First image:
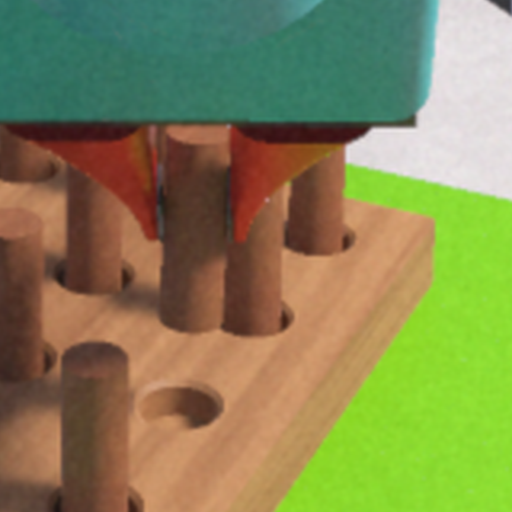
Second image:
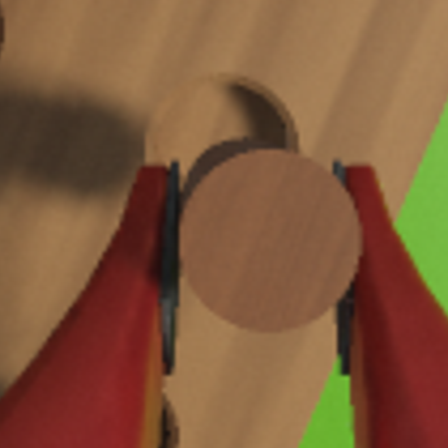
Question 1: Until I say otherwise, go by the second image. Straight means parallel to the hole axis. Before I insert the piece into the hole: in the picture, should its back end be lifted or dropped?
Dropped
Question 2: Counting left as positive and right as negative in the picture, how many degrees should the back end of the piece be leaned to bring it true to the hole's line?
1.8°
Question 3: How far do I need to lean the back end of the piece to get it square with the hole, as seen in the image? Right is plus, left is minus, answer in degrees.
-1.8°
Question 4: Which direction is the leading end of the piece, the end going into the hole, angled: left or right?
left
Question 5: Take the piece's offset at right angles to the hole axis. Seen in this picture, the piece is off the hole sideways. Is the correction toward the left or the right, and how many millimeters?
Toward the left, 2.6 mm
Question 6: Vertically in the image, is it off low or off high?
Low
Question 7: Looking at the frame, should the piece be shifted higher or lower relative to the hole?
Higher
